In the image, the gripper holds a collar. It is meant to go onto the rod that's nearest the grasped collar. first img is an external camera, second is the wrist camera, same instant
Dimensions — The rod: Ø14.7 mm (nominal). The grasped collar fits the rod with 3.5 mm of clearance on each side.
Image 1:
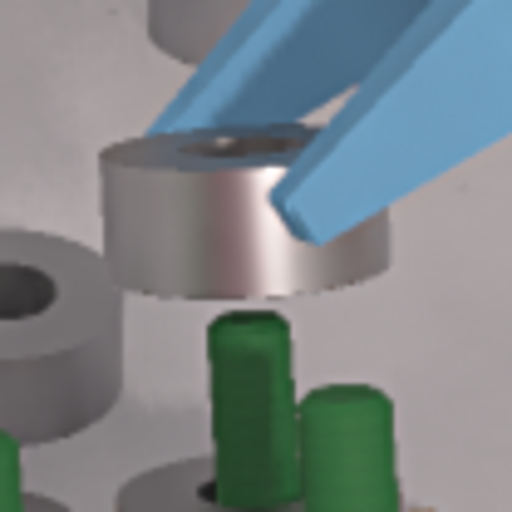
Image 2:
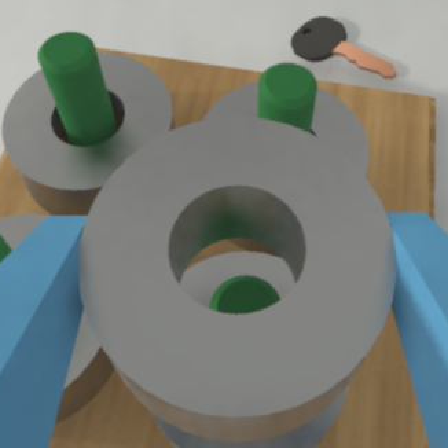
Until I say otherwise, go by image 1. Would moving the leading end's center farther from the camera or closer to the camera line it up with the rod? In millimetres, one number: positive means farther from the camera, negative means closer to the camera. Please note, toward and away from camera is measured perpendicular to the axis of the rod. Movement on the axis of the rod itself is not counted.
+1
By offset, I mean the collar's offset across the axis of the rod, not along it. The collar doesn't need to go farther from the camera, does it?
Yes, it does.
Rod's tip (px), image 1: x=247, y=316
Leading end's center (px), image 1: x=248, y=268
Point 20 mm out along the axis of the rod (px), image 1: x=240, y=200
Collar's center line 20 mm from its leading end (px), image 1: x=241, y=152
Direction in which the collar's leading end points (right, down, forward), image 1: [0.06, 1.00, -0.01]
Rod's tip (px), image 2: x=245, y=308
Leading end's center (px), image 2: x=237, y=292
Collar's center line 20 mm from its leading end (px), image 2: x=237, y=248
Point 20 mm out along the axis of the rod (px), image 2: x=246, y=268
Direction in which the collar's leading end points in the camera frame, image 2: [0.00, 0.57, 0.82]
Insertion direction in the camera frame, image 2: [0.00, 0.58, 0.82]
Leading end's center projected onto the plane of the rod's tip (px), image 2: x=237, y=308
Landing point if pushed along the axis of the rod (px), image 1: x=251, y=318
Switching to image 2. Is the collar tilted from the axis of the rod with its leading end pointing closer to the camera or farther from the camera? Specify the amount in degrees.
0°
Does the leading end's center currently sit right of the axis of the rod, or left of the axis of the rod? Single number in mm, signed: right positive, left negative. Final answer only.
-2
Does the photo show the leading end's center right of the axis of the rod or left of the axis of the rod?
Left
